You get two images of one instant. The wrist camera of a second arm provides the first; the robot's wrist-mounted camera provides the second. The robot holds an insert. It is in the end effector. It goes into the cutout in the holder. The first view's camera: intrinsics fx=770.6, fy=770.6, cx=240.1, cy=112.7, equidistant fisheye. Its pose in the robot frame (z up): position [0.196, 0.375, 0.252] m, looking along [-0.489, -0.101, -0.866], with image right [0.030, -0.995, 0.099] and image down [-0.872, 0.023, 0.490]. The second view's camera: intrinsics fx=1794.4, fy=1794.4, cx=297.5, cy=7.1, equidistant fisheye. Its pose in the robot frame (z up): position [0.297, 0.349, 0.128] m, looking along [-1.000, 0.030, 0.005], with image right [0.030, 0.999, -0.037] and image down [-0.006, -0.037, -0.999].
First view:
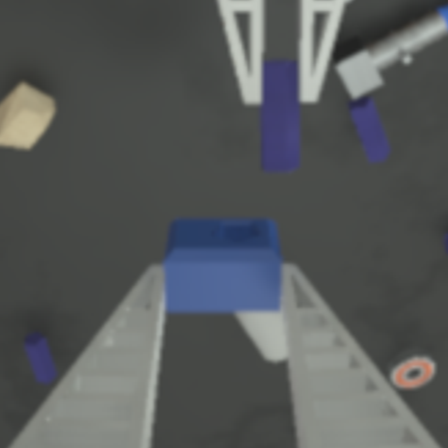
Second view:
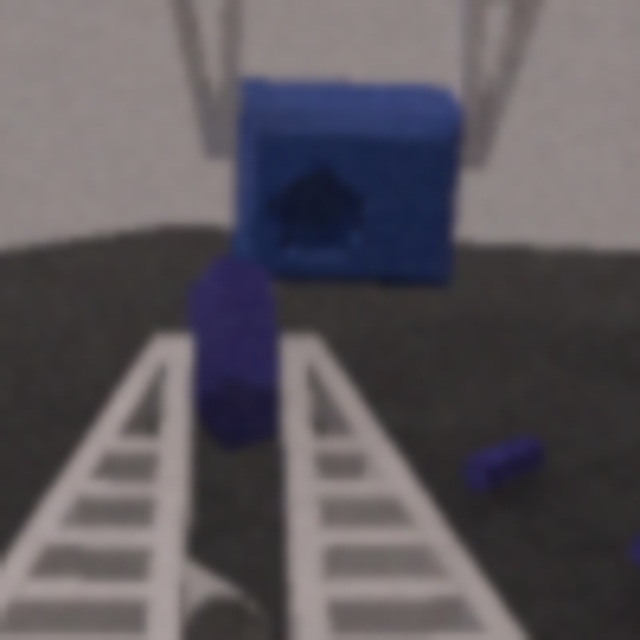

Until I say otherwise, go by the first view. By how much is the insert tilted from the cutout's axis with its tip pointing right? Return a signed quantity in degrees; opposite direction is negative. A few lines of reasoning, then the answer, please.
Tip at (279, 168)
20 mm back along its center line: (277, 87)
If it were straight, that would be at (280, 89)
The difference has a component of 3.1 px left
At about 4.17 px/mm, that's 3.1 / 4.17 = 0.7 mm
Its rear end leans asin(0.7 / 20) = 2° that way, so its tip points right
Answer: 2

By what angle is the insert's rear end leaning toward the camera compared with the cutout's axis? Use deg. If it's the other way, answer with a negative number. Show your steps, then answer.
If it were straight, the insert would be seen about 70° from end-on
It's seen about 76° from end-on
Its rear end leans 76 - 70 = 6° away from the camera, so its tip points toward the camera
Answer: -6

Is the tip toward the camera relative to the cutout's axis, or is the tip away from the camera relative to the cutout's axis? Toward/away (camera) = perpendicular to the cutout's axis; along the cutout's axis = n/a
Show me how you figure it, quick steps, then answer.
The first view: tip at (279, 168), cutout at (237, 230)
The second view: tip at (233, 290), cutout at (319, 216)
Let g be the gap along the axis, d the offset away from the first view's camera, and s the offset to the right in the first view
s ≈ 10.1 mm
In the first view it looks 15.3 mm out along the axis: 0.91 g + 0.42 d - 0.01 s = 15.3
In the second view it looks 7.1 mm out along the axis: 0.34 g + 0.91 d - 0.22 s = 7.1
Solving: g = 14.7 mm, d = 4.7 mm
Answer: Away

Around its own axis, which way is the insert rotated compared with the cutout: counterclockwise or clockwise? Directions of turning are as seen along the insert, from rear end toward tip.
Counterclockwise
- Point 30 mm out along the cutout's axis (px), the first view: (237, 113)
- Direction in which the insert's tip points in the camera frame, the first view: [0.03, 0.99, 0.17]
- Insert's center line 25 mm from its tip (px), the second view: (240, 406)
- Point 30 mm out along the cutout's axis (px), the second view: (332, 311)
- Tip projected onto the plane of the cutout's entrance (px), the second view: (232, 244)
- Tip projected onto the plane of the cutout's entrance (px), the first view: (277, 223)
